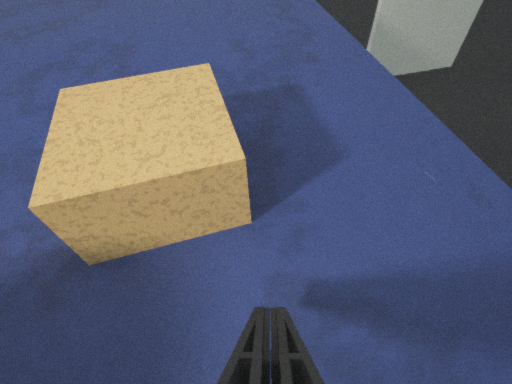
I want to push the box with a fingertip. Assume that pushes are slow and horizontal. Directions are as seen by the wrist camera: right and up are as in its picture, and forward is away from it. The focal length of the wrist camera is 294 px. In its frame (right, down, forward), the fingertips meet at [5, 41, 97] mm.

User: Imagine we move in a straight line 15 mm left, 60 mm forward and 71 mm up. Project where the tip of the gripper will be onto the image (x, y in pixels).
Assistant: [237, 136]

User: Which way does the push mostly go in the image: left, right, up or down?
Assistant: up

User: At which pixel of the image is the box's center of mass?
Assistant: [154, 155]

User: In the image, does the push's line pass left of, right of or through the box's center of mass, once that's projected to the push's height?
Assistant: Right of it

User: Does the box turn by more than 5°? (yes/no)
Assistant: yes

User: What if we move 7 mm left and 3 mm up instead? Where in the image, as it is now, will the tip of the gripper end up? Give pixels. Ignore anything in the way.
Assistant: [249, 307]

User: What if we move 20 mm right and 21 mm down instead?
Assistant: [330, 382]
